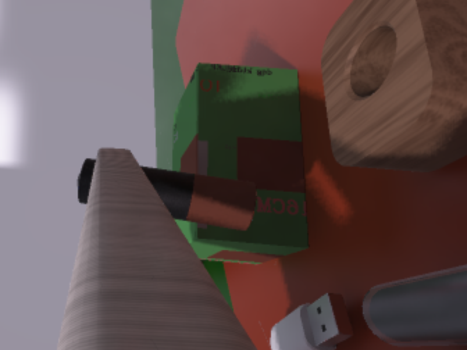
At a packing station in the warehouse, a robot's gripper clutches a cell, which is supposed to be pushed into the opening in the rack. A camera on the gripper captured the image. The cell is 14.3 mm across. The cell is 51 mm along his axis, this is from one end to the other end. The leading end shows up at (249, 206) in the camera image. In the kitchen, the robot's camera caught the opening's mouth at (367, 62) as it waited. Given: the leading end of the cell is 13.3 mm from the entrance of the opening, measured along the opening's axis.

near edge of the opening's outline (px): (391, 56)
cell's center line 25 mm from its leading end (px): (162, 193)
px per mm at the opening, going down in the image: 4.7
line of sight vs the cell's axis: 78°
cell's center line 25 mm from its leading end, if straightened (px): (163, 199)
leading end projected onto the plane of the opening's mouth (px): (296, 210)
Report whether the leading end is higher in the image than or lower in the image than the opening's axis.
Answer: lower
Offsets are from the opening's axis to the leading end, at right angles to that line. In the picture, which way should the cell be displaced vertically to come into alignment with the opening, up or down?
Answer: Up
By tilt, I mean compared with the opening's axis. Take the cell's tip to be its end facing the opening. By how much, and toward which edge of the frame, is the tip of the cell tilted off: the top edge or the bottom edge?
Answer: 3° toward the bottom edge
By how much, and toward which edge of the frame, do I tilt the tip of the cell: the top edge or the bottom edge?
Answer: 3° toward the top edge
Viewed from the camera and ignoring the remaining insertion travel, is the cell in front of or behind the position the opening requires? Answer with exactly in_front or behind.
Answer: behind
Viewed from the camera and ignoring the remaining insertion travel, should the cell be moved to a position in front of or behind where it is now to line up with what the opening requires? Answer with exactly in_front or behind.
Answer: in_front
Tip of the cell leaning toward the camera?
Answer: Yes
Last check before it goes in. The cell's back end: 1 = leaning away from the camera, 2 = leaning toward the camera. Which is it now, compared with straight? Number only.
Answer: 1
